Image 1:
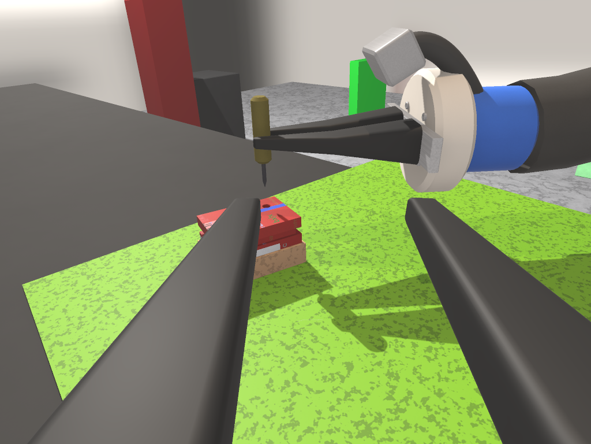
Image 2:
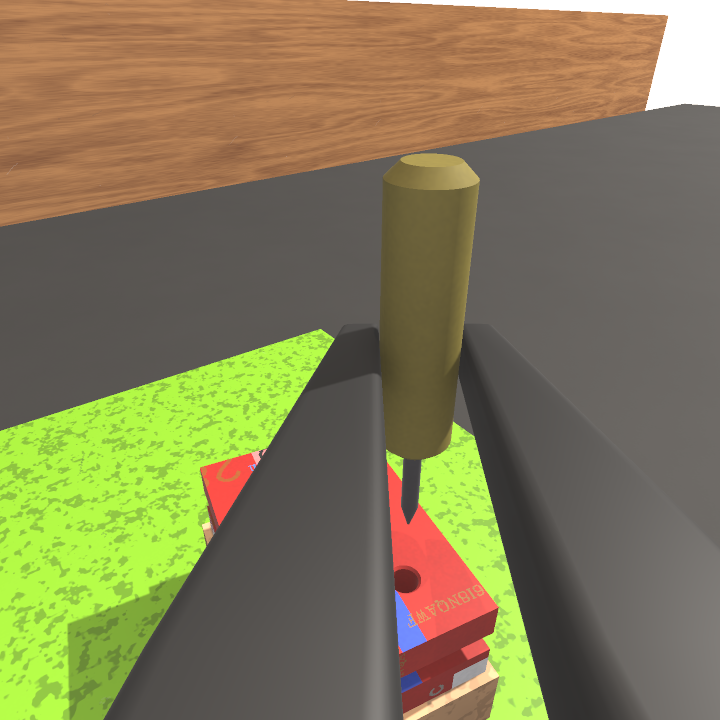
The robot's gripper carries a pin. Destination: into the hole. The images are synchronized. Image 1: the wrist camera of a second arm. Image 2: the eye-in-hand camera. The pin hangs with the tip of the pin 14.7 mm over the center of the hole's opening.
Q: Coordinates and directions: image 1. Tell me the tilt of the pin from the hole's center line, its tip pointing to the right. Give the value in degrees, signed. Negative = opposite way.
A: -1
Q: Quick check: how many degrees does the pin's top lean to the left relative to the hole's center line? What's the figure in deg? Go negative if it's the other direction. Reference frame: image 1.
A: -1
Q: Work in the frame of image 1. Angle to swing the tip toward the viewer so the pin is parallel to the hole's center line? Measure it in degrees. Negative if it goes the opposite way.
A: 0
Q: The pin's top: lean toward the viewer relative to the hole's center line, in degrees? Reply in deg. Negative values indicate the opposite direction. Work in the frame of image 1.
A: 0
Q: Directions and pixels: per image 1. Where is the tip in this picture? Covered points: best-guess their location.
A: (265, 186)
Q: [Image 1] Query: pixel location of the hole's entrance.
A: (266, 205)
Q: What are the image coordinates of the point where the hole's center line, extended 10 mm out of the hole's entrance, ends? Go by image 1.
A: (265, 193)
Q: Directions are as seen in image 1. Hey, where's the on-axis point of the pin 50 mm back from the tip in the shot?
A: (260, 113)
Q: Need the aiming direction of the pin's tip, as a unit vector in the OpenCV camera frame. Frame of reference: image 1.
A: [0.03, 0.88, 0.47]
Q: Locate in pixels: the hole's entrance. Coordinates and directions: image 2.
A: (404, 579)
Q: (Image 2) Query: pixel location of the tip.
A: (408, 523)
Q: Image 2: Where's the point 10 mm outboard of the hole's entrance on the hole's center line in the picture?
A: (406, 542)
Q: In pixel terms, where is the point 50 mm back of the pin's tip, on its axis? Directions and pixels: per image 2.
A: (426, 247)
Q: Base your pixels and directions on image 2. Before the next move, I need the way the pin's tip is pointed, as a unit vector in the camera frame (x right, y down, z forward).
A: [0.00, 0.85, 0.52]
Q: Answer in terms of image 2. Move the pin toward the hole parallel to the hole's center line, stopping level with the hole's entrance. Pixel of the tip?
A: (404, 579)
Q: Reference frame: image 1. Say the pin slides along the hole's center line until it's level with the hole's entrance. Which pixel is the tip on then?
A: (266, 205)
